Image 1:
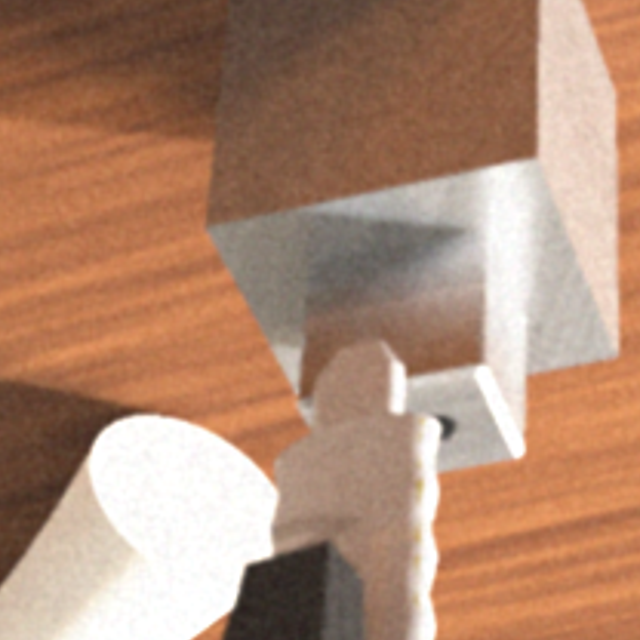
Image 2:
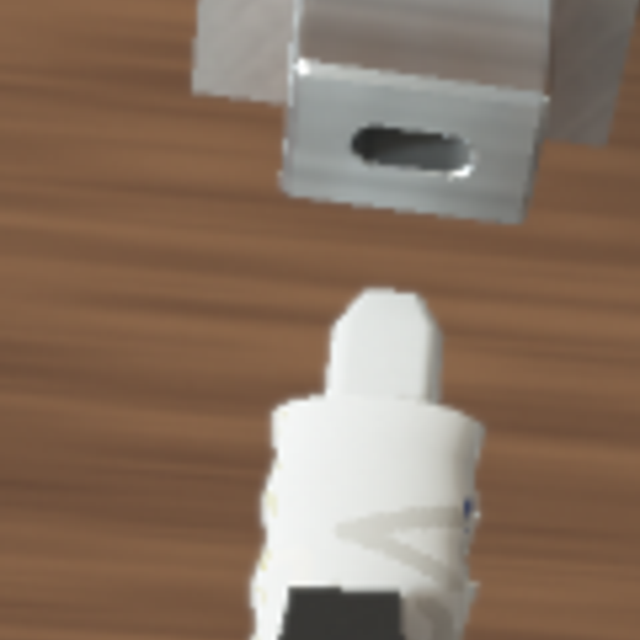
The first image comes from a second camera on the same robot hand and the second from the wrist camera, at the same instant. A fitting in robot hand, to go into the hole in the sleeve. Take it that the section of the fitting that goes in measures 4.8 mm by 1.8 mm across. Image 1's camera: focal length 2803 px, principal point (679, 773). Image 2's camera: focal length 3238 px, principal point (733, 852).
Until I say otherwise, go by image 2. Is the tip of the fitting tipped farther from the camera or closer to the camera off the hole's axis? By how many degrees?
3 degrees closer

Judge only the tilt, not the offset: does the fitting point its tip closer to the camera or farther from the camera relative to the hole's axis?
closer

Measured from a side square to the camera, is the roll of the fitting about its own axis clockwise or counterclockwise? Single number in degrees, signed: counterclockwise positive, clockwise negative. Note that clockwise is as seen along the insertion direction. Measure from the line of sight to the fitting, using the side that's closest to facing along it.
+4

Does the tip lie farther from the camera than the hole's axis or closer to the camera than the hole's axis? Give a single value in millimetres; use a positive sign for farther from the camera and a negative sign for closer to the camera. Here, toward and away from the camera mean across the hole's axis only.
+8
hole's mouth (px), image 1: (411, 434)
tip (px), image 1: (360, 351)
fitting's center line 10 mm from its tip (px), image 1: (353, 491)
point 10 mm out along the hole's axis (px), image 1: (404, 579)
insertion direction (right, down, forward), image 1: [-0.02, -0.83, 0.56]
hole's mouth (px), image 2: (413, 151)
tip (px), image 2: (392, 299)
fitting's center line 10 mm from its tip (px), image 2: (374, 481)
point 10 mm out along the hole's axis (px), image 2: (404, 327)
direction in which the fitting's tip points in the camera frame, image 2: [0.02, -0.85, 0.52]
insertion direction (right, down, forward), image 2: [-0.02, -0.83, 0.56]
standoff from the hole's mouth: 1 mm
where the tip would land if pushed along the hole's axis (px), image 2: (393, 283)
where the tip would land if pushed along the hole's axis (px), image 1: (361, 337)

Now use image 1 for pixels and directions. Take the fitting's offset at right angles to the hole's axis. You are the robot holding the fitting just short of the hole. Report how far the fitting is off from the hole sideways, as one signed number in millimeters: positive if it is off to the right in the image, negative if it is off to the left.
-3 mm

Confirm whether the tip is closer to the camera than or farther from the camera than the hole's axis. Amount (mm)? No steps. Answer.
7 mm closer

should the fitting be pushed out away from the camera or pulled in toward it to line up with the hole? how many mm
pushed out away from the camera, 7 mm
